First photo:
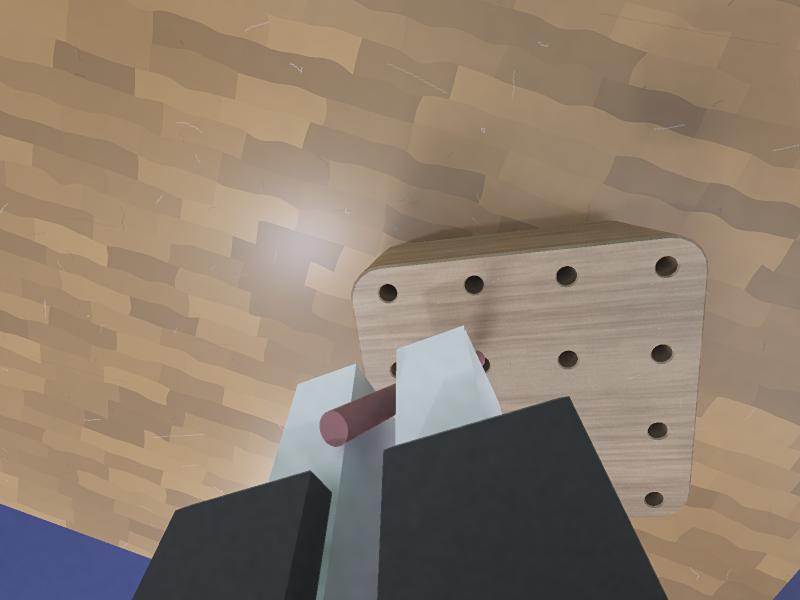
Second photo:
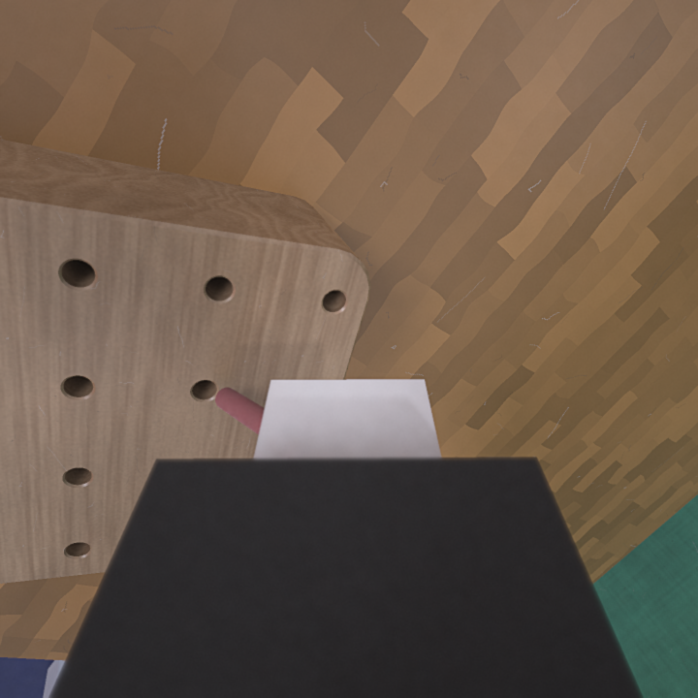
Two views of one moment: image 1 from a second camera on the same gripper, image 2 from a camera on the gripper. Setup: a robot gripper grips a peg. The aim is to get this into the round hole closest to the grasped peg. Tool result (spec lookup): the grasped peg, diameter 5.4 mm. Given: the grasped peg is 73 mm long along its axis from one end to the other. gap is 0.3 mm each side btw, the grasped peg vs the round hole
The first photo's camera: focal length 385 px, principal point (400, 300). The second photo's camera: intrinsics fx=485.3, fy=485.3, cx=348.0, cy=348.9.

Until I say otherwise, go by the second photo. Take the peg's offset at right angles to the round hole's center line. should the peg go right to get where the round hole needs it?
no

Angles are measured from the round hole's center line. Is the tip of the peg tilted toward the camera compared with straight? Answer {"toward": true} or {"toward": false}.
{"toward": false}

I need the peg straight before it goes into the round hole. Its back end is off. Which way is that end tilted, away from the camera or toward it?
Toward the camera.

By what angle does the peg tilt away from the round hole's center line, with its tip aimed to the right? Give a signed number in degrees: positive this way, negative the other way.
-21

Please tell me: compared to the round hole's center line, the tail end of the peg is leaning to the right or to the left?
right

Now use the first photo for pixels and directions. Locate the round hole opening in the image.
(480, 365)

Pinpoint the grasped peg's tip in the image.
(476, 359)

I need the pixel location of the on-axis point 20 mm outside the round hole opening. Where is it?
(485, 396)

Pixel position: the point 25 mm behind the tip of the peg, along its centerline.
(447, 373)

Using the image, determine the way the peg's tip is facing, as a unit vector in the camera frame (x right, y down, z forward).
[0.48, -0.01, 0.88]

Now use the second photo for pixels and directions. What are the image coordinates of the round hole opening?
(204, 391)

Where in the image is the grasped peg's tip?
(225, 398)

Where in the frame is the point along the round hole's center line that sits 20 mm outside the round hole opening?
(211, 445)

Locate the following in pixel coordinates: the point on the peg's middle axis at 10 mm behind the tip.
(245, 410)

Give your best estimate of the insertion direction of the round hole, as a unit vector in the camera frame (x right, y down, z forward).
[-0.31, -0.52, 0.80]

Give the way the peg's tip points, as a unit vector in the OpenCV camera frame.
[-0.63, -0.21, 0.75]

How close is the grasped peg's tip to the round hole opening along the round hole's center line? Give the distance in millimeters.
4 mm

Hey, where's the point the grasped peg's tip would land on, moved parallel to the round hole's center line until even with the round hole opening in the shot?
(223, 387)

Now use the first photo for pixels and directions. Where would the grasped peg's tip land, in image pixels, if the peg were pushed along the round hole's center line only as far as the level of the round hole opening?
(475, 353)
